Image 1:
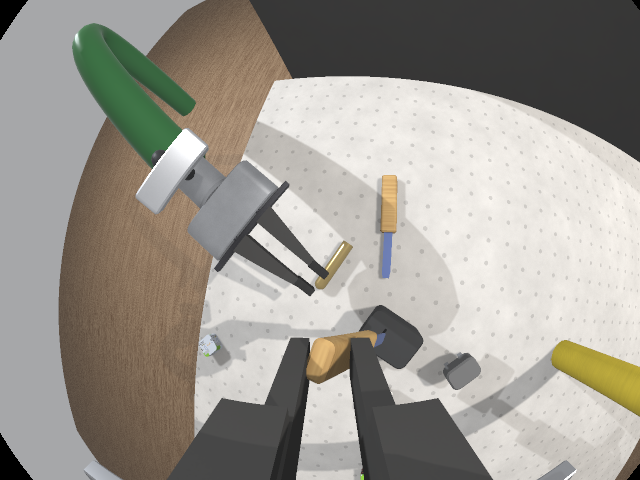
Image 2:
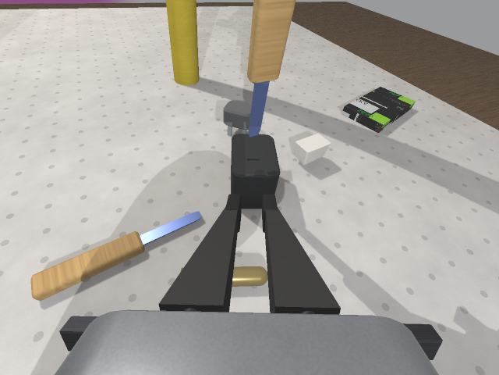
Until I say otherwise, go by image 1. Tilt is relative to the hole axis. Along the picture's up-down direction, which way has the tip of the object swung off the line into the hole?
Downward

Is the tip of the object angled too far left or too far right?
Too far right

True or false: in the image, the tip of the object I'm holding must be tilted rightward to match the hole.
False

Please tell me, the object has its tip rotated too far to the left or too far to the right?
Too far to the right.

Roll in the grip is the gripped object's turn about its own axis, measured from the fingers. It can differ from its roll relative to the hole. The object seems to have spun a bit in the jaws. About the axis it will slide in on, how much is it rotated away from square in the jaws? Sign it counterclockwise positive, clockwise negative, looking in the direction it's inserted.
-20°

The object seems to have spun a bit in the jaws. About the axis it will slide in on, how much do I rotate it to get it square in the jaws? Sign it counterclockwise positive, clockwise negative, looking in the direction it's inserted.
20°

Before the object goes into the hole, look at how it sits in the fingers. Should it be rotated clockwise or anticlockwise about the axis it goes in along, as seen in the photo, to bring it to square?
It should be rotated anticlockwise.

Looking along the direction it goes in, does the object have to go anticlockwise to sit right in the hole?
No

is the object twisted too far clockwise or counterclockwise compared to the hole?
counterclockwise

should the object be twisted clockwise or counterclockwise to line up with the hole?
clockwise

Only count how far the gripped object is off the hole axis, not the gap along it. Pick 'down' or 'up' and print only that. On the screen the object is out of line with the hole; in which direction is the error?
up

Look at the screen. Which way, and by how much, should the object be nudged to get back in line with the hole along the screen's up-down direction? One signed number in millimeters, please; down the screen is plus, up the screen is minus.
+1.8 mm

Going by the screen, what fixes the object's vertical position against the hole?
Bring it lower
